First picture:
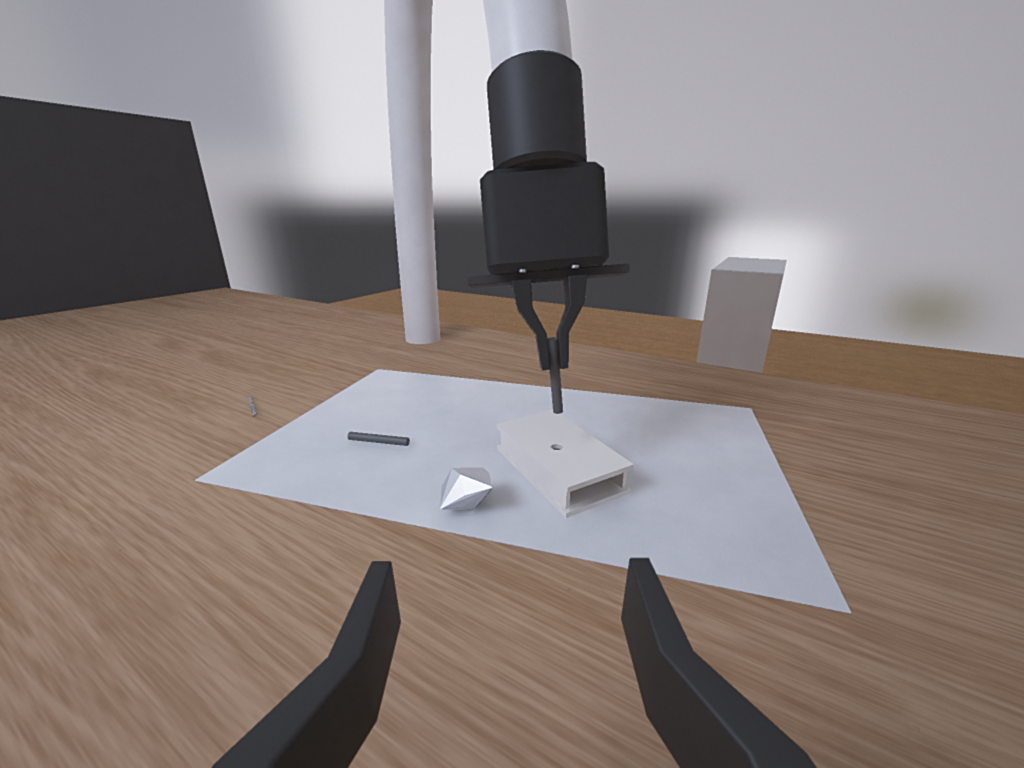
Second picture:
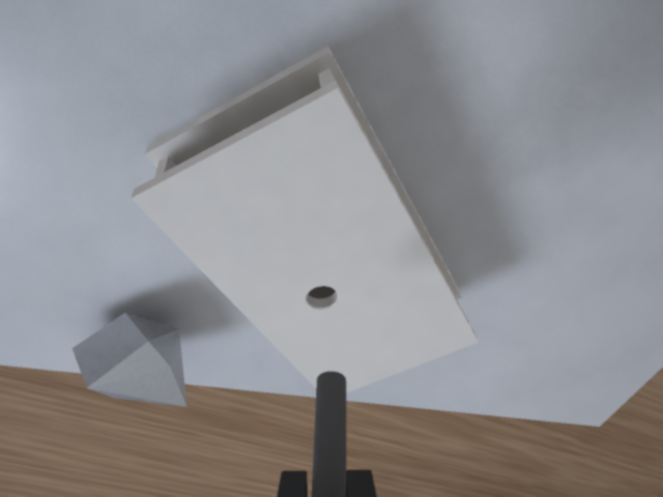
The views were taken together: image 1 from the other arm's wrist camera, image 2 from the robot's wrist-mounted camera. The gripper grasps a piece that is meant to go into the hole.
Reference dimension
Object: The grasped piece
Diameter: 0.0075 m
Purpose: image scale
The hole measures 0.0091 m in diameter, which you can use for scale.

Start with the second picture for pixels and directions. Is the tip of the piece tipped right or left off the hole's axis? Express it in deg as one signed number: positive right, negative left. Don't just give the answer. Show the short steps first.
Tip at (331, 380)
20 mm back along its center line: (329, 454)
If it were straight, that would be at (339, 454)
The difference has a component of 9.6 px left
At about 4.47 px/mm, that's 9.6 / 4.47 = 2.1 mm
Its tail end leans asin(2.1 / 20) = 6° that way, so its tip points right
So: 6
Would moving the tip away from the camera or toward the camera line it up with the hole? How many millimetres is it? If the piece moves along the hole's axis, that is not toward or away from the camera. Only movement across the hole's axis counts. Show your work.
The second picture: tip at (331, 380), hole at (322, 297)
The first picture: tip at (558, 411), hole at (556, 446)
Let g be the gap along the axis, d the offset away from the second picture's camera, and s the offset to the right in the second picture
s ≈ 0.0 mm
In the second picture it looks 20.7 mm out along the axis: 0.72 g + 0.7 d = 20.7
In the first picture it looks 25.2 mm out along the axis: 0.87 g - 0.49 d + 0.1 s = 25.2
Solving: g = 28.9 mm, d = -0.1 mm
So: away, 0.1 mm
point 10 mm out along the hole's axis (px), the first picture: (557, 434)
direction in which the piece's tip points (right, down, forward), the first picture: [0.11, 0.92, 0.38]
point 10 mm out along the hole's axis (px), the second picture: (325, 323)
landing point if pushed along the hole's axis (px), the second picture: (322, 297)
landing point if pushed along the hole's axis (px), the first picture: (556, 446)
